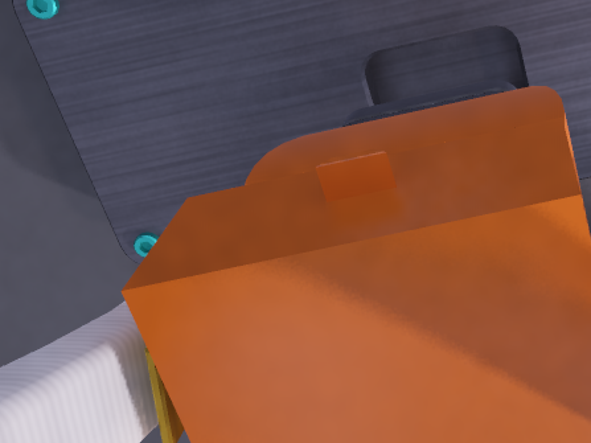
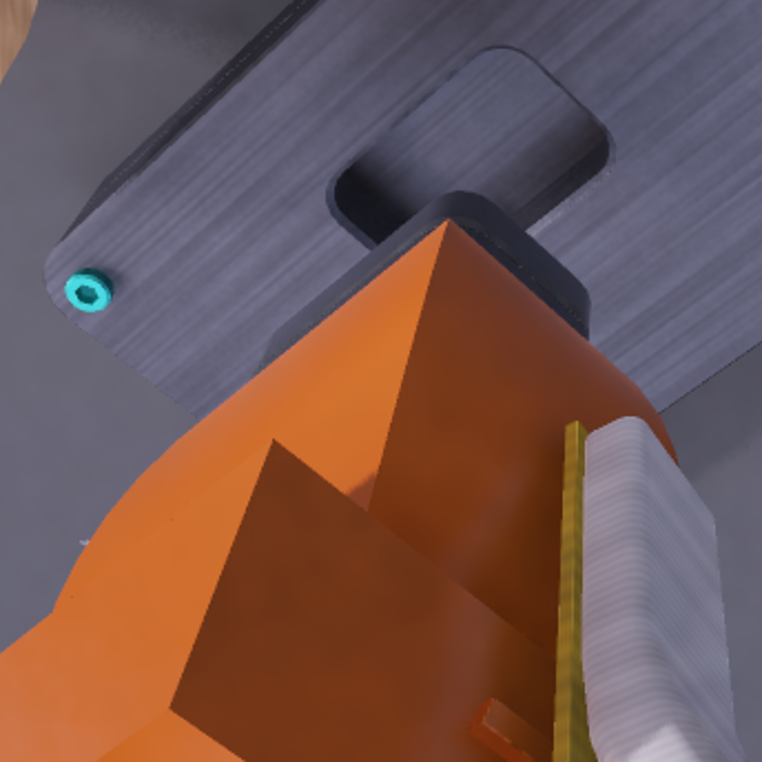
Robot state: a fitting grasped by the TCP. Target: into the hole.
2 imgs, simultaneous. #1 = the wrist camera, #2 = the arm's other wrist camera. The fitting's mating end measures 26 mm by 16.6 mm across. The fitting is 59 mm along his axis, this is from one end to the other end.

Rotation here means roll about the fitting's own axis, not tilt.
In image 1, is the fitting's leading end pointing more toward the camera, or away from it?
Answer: Away
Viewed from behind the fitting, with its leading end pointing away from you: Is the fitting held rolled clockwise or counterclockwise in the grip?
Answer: Counterclockwise
